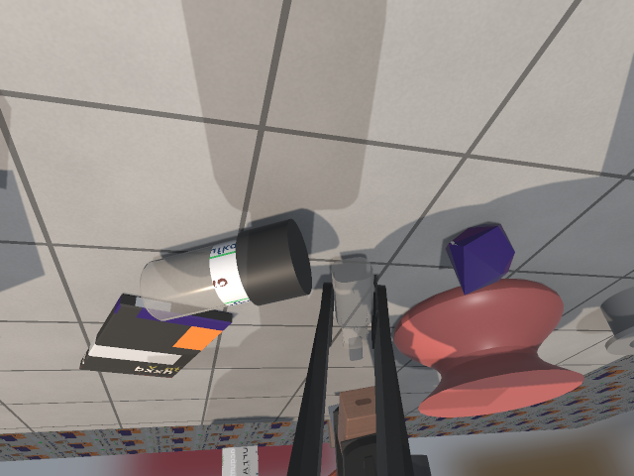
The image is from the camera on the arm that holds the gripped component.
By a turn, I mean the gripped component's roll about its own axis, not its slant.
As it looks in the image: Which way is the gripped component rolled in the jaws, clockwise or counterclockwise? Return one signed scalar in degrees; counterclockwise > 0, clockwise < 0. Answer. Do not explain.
13.2
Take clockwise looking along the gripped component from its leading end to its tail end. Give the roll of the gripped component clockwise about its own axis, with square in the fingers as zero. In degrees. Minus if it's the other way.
13.2
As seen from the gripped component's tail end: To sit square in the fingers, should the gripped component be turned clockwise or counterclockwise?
clockwise
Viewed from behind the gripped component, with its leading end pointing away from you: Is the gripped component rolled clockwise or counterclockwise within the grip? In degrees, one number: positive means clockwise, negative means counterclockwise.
-13.2
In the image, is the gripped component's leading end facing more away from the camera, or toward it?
away
